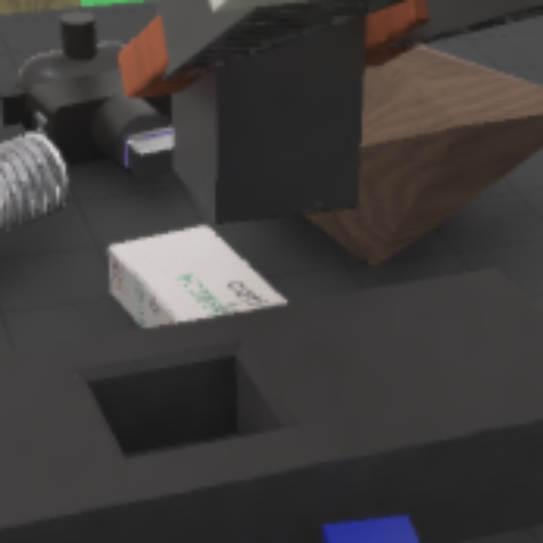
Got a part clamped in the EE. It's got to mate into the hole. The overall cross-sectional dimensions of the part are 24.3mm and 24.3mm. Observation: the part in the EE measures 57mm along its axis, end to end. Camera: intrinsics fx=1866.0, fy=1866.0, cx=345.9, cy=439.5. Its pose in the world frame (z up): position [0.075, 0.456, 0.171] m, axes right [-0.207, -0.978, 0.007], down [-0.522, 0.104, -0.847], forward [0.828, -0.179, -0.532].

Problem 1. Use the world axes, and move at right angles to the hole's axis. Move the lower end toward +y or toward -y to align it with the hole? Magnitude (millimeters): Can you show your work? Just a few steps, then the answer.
Move to the right ≈ -14.0 mm, along [-0.14, -0.99, 0.00]
Move away from the viewer ≈ -31.3 mm, along [0.99, -0.14, 0.00]
y: -14.0 × -0.99 + -31.3 × -0.14 = 18.2 mm
So: 18.2 mm +y

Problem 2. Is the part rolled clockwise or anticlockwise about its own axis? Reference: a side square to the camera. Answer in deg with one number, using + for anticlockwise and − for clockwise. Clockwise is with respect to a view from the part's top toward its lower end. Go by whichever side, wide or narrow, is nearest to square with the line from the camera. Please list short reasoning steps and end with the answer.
Across its lower end, its midline runs from (193, 197) to (332, 181)
Square to the camera, that would run from (190, 187) to (336, 191)
So it's rolled about 19° anticlockwise
So: 19

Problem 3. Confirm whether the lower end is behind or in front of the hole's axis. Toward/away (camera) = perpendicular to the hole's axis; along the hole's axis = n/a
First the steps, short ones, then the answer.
Lower end at (263, 189), hole at (183, 397)
Gap along the axis ≈ 21.2 mm
Pushed straight in, it lands at (265, 301)
Its miss has a component of 92.7 px away from the viewer
Scale that way ≈ 2.96 px/mm
Offset = 92.7 / 2.96 = 31.3 mm
So: behind

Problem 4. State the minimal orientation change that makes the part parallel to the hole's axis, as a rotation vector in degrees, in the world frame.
[-2, -2, 0]

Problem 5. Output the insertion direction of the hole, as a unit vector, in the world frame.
[0.00, 0.00, -1.00]

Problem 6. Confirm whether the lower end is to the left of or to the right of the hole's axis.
right

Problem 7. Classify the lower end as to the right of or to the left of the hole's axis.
right

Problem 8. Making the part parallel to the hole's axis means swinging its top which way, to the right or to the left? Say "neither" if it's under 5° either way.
neither

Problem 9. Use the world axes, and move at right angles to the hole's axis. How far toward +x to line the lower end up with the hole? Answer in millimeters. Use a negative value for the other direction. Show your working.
Move to the right ≈ -14.0 mm, along [-0.14, -0.99, 0.00]
Move away from the viewer ≈ -31.3 mm, along [0.99, -0.14, 0.00]
x: -14.0 × -0.14 + -31.3 × 0.99 = -29.0 mm
So: -29.0

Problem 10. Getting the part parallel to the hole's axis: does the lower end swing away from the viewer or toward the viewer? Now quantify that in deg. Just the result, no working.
2° away
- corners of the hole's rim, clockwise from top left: (85, 372), (235, 346), (286, 422), (126, 452)
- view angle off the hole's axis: 59°
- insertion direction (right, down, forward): [-0.01, 0.85, 0.53]
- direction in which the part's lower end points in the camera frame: [-0.04, 0.87, 0.50]
